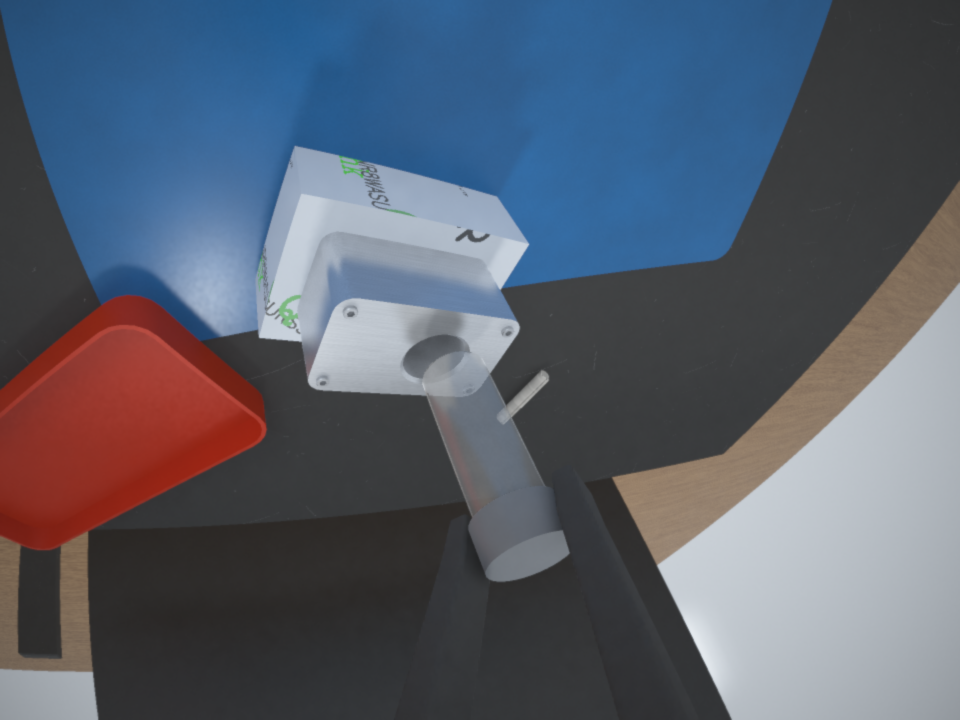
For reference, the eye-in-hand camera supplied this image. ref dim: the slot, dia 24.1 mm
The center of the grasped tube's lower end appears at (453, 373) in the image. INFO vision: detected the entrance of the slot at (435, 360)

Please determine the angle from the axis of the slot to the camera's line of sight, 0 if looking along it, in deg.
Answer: 52

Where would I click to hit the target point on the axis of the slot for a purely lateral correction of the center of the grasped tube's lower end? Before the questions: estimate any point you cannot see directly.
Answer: (443, 382)

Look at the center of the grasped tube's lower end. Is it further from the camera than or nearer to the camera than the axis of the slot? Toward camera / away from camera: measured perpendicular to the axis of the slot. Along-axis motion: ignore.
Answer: Nearer

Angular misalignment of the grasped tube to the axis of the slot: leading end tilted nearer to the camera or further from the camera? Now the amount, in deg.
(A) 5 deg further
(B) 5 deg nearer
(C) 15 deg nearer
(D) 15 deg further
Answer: A

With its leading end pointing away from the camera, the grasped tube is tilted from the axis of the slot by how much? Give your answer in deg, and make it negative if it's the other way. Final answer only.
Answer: +5
